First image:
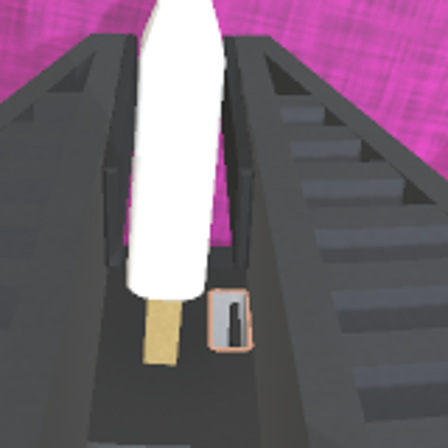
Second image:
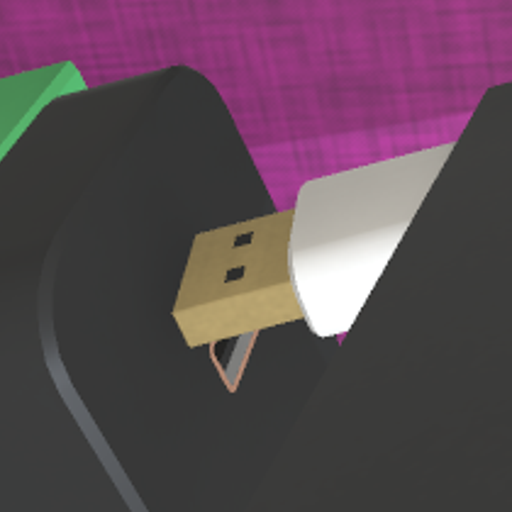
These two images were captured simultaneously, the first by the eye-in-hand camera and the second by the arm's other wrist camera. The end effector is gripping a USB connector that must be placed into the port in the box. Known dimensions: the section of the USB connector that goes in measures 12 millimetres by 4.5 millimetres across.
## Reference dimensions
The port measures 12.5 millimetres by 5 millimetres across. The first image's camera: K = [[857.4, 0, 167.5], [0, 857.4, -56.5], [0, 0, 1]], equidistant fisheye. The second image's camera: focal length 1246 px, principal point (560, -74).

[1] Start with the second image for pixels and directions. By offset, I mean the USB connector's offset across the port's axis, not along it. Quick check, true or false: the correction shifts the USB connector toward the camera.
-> False

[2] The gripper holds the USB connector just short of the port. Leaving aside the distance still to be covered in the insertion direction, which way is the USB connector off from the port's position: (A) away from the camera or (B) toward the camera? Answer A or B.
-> B

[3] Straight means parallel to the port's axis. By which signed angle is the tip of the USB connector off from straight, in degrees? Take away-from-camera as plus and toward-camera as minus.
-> -8.0°

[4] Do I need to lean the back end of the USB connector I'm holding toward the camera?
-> Yes.

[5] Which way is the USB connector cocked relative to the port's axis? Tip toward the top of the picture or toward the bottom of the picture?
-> down

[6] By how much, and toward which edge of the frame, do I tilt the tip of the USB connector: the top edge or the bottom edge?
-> 1.9° toward the top edge

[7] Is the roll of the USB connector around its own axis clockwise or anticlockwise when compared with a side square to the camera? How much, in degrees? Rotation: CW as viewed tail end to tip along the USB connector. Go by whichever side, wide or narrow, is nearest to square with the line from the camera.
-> 34.9 degrees anticlockwise
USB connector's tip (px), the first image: (160, 340)
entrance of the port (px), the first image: (229, 318)
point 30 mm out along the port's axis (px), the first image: (239, 148)
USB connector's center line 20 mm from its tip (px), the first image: (169, 219)
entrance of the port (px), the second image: (239, 326)
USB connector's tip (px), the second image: (191, 289)
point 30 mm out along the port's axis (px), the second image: (509, 264)
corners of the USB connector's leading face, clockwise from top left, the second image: (194, 233), (210, 268), (188, 349), (170, 313)
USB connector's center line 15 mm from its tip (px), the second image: (339, 250)
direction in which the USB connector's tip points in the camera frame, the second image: [-0.97, 0.26, 0.02]
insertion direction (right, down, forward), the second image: [-0.95, 0.26, 0.16]
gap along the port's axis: 1.0 mm
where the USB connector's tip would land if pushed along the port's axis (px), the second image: (182, 291)
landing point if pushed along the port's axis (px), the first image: (160, 345)

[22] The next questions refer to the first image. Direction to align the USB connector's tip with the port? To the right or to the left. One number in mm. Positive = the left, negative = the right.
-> -9.9
